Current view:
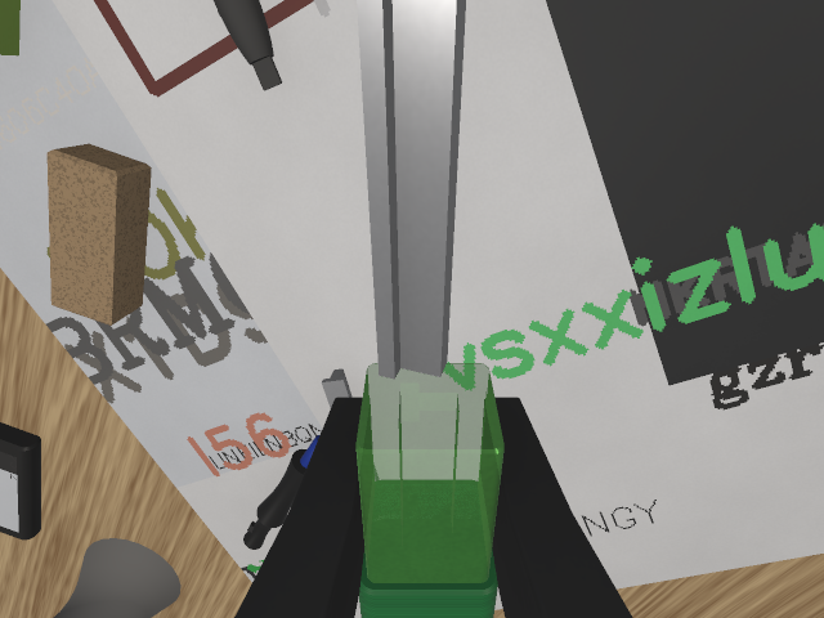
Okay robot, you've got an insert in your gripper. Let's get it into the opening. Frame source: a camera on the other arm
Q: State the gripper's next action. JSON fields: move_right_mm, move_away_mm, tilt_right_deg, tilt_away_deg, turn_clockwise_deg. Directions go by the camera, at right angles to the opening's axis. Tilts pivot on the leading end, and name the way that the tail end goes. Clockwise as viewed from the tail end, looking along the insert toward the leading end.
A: {"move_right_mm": 1.7, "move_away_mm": -0.1, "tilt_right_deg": 0, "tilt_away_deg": 6, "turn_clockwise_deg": -18}
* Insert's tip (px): [416, 362]
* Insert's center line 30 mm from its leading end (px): [416, 113]
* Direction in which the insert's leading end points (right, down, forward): [0.00, 0.80, 0.61]
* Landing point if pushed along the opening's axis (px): [416, 401]
